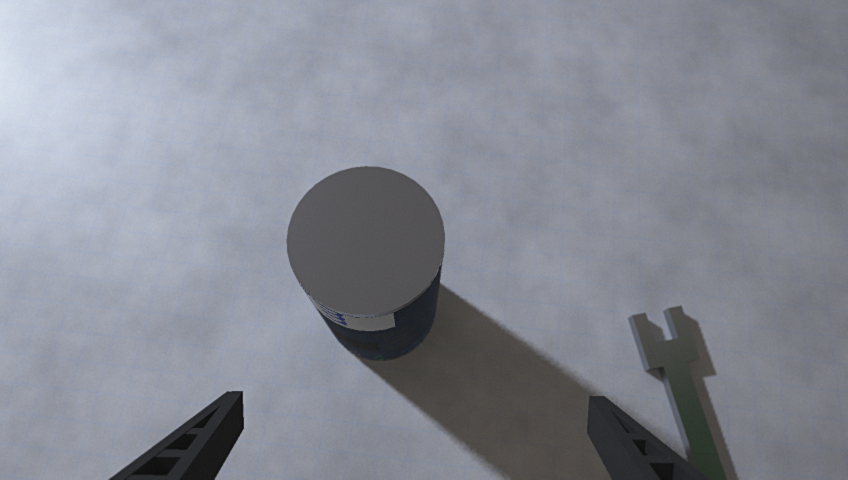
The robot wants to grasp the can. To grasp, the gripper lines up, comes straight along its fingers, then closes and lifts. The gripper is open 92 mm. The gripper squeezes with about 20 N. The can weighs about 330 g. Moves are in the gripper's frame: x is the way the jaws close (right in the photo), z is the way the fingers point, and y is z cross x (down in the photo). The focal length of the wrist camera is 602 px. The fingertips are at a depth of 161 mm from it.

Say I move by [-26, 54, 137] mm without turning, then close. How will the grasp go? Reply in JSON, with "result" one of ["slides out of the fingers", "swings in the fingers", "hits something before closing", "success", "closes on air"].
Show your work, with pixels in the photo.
Open fingertips: [273, 386] and [455, 388]
Their height above the table: 46 mm
Way in: clear.
Between the pads: nothing. They close 18 mm to the side of it.
Answer: {"result": "closes on air"}
